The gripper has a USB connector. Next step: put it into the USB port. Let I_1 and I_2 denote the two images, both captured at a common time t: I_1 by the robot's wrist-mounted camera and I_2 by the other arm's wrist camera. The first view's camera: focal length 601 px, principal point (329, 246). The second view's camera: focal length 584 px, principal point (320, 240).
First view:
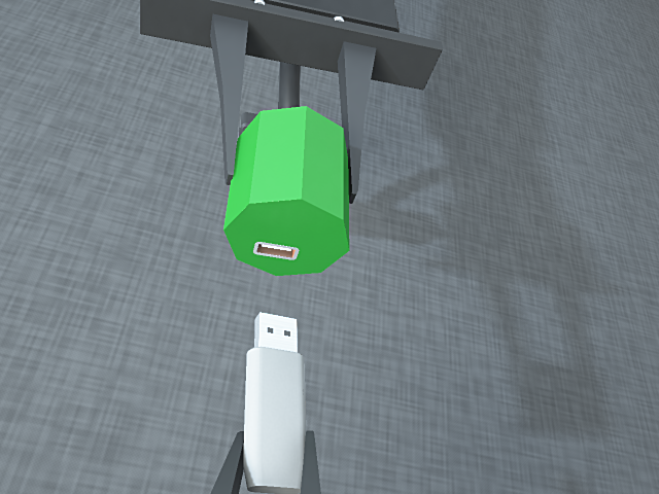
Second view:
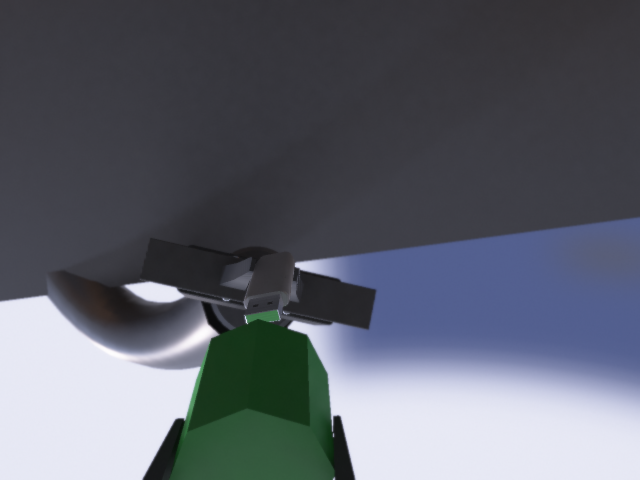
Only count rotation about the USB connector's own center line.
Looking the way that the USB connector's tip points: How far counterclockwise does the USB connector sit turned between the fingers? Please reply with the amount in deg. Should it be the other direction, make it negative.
-27
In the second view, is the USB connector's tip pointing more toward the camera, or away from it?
Toward
